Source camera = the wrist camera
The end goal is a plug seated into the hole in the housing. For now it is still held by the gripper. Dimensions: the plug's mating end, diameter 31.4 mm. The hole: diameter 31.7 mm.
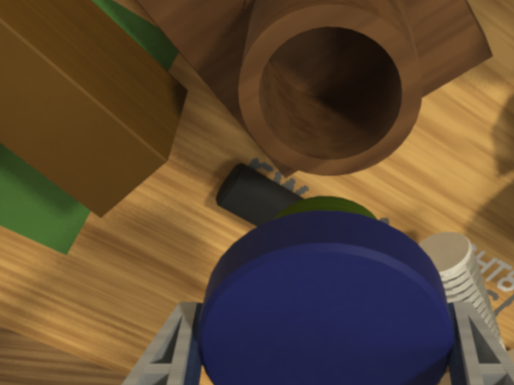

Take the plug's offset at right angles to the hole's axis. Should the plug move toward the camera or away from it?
toward
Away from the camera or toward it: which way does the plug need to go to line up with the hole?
toward
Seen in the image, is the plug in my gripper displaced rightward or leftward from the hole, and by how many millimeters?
Leftward, 1.1 mm
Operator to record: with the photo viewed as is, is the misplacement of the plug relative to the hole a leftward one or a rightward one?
Leftward
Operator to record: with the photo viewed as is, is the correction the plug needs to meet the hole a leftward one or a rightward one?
Rightward
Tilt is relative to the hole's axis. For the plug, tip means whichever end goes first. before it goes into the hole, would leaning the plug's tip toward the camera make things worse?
no
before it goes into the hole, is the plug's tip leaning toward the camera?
no
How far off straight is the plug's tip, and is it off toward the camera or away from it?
5°, away from the camera
